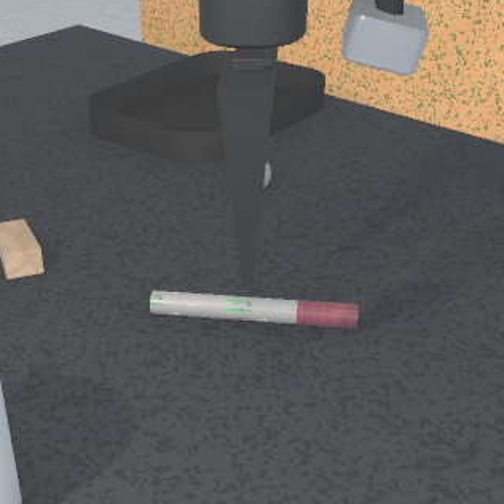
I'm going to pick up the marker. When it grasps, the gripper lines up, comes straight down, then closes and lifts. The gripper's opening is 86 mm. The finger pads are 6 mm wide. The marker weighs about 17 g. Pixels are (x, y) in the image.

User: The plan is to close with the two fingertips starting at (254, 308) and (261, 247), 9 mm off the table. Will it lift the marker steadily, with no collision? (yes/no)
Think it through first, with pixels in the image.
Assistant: Way in: a finger hits the marker at (250, 299).
Answer: no
